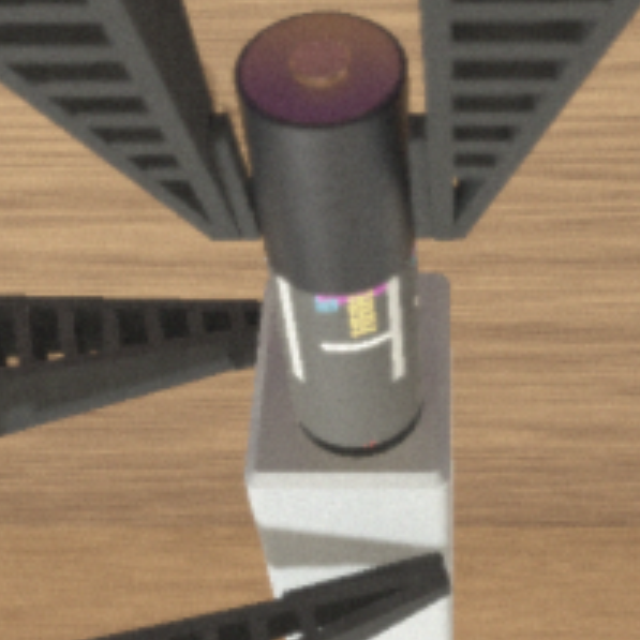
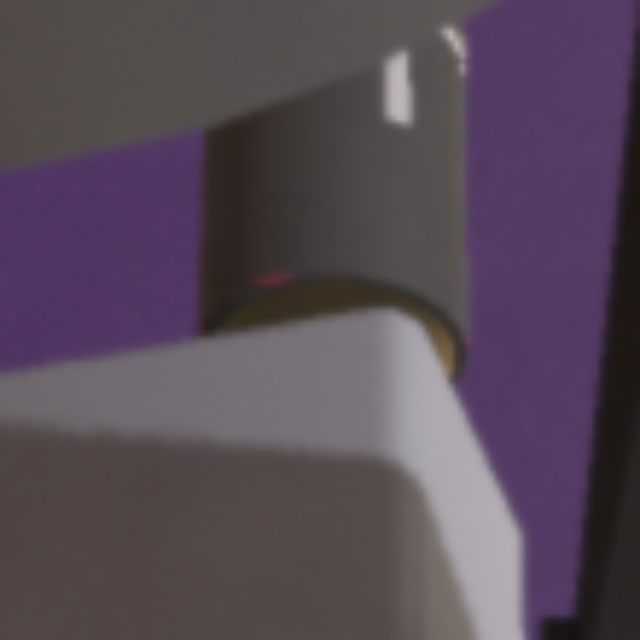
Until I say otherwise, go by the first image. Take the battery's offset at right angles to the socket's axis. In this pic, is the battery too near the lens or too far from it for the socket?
Too near

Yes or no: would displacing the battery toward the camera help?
No

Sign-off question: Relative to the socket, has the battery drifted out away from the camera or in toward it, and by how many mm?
In toward the camera, 4 mm
